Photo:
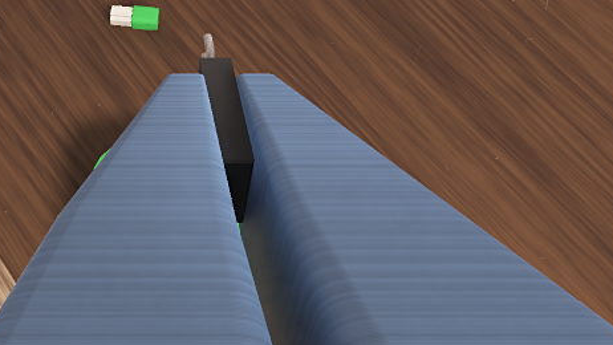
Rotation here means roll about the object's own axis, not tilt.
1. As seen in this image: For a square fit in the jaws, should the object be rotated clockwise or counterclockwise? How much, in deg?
0°

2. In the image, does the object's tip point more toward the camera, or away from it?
Away
